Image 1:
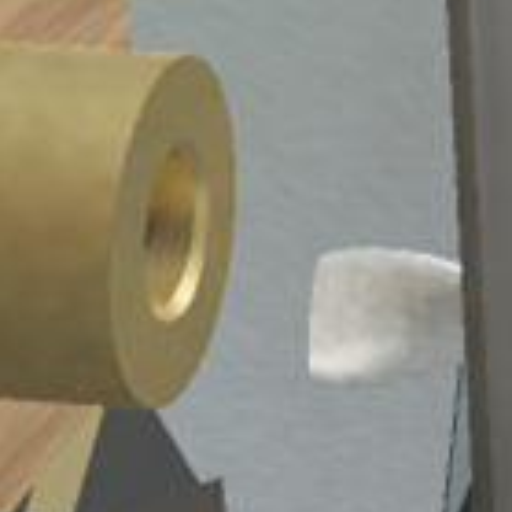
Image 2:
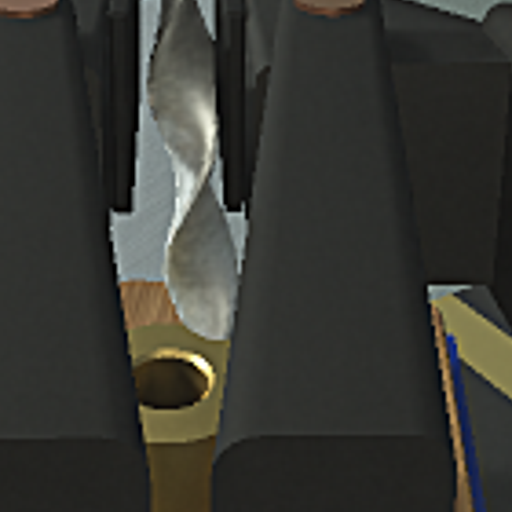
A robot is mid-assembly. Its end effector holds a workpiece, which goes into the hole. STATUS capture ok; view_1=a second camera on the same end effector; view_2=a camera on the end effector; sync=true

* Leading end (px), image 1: (318, 319)
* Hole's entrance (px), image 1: (177, 230)
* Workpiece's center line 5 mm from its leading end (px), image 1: (413, 315)
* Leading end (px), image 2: (205, 324)
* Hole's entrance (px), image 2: (167, 378)
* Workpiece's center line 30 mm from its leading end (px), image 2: (181, 35)
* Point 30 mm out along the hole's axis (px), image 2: (164, 113)
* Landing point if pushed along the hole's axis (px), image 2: (205, 389)
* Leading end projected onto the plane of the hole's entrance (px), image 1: (172, 309)

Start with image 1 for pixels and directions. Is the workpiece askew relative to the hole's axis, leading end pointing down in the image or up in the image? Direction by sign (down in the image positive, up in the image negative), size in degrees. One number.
6.5

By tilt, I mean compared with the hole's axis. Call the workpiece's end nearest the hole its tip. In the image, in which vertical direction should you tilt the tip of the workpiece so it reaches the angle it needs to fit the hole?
Up

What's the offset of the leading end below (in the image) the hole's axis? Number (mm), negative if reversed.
4.2

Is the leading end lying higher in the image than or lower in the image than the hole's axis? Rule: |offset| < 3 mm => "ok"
Lower

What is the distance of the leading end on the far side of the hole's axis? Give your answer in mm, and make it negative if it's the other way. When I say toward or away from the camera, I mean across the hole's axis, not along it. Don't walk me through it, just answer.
0.6

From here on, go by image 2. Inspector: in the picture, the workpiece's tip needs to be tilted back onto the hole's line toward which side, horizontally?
Left

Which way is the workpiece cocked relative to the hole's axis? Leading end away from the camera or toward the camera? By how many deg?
Toward, 5.5 degrees

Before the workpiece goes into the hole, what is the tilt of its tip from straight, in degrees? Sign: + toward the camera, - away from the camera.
+5.5°
